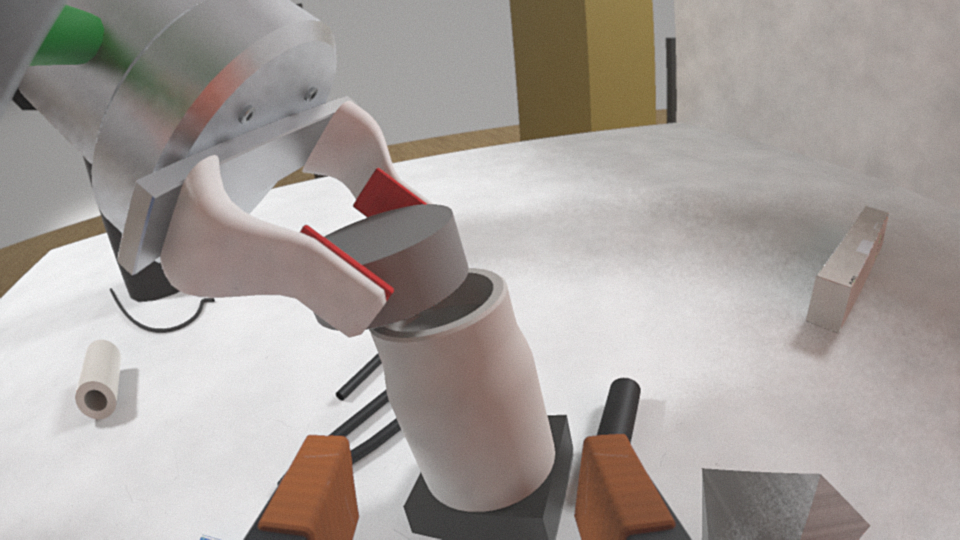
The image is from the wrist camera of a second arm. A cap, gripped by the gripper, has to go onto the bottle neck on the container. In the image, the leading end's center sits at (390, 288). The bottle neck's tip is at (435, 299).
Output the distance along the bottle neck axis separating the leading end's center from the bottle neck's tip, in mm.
5.7 mm
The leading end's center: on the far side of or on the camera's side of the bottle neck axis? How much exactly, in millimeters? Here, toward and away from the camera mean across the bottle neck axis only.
far side, 4.4 mm
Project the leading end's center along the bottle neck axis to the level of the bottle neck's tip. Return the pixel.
(396, 305)
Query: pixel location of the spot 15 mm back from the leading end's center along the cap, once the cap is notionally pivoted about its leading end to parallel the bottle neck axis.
(374, 241)
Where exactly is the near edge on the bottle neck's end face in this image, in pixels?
(448, 329)
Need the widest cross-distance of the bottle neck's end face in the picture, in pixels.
140 px
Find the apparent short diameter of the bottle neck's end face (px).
58 px
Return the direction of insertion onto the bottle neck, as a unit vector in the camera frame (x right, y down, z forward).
[0.24, 0.89, 0.38]
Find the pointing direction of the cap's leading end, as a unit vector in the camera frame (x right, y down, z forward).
[0.25, 0.89, 0.38]
